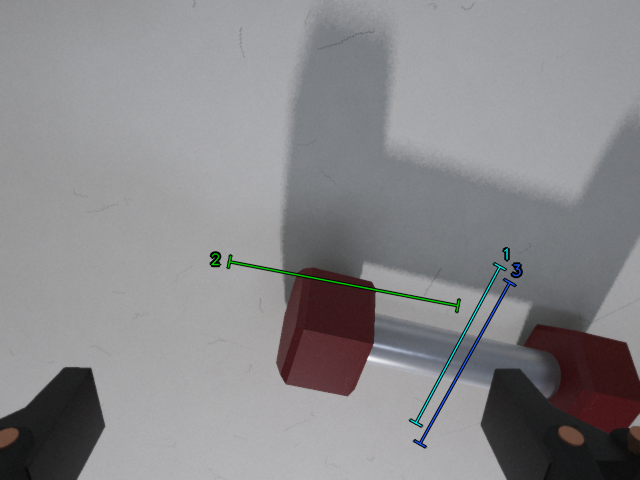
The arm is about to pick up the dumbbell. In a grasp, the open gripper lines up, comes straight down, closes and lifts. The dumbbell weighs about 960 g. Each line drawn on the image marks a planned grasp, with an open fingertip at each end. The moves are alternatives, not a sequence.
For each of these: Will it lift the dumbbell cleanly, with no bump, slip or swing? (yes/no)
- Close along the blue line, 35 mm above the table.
no
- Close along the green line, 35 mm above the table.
no
